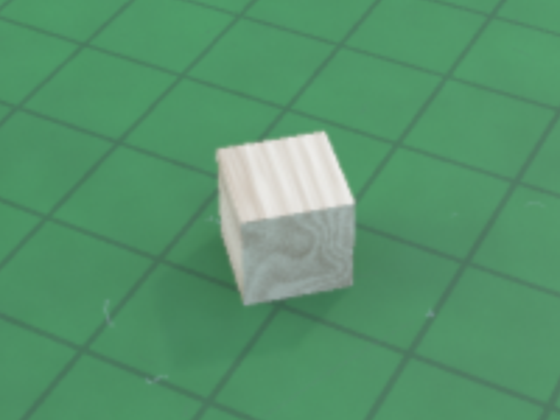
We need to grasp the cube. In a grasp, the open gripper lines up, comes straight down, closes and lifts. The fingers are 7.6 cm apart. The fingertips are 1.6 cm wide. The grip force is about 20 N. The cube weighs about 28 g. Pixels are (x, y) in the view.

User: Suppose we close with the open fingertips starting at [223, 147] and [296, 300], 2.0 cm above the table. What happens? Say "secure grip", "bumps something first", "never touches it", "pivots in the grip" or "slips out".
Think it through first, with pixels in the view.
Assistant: Way in: clear.
The fingers overlap it by 1.6 cm from their tips.
Width at the pads: 3.6 cm
Once gripped, the pads press on it head-on.
Weight: about 28 g
Center of mass: [284, 217], 1.0 cm horizontally from the middle of where it's gripped
The pads can hold that.
Answer: secure grip
